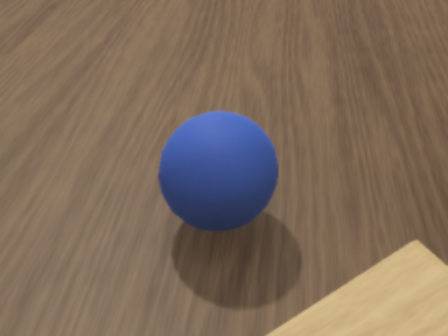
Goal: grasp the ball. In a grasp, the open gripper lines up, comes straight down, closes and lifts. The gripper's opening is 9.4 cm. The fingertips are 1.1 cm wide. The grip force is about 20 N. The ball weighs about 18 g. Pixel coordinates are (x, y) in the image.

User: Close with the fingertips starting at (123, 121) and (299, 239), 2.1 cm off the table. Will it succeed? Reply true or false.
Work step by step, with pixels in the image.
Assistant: Way in: clear.
The fingers overlap it by 1.8 cm from their tips.
Width at the pads: 3.7 cm
Once gripped, the pads press on it about 10° from head-on.
Weight: about 18 g
Center of mass: (219, 170), 0.7 cm horizontally from the middle of where it's gripped
The pads can hold that.
Answer: true
